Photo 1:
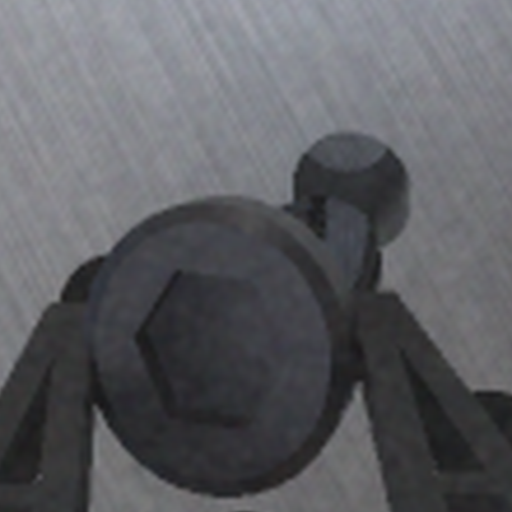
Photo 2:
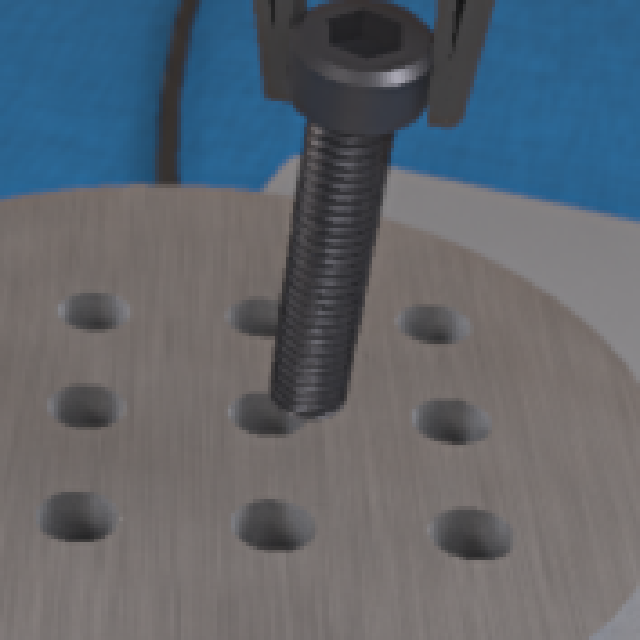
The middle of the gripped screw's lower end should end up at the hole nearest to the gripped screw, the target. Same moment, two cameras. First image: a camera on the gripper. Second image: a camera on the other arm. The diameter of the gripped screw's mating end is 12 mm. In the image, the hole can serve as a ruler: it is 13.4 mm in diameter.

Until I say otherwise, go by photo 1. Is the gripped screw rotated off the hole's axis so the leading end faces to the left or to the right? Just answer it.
right
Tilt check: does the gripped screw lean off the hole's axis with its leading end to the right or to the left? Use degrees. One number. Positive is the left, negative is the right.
-7.0
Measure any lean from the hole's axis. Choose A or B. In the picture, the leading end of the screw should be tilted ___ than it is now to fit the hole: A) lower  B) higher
B
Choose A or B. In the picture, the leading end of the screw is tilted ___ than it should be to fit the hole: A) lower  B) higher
A
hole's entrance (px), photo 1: (352, 192)
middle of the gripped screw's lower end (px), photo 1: (323, 257)
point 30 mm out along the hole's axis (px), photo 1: (359, 269)
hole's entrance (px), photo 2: (273, 525)
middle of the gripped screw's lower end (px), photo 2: (307, 394)
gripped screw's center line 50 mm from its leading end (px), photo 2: (349, 130)
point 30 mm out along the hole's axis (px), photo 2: (287, 365)
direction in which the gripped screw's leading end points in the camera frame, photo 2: [-0.01, 0.71, 0.71]
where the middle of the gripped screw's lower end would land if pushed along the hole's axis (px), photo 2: (294, 532)
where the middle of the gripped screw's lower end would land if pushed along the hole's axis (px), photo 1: (321, 193)
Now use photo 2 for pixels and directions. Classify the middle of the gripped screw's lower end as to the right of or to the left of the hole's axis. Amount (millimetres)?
right, 3.2 mm
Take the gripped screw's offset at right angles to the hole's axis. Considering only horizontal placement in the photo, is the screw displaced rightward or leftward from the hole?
It's displaced rightward.
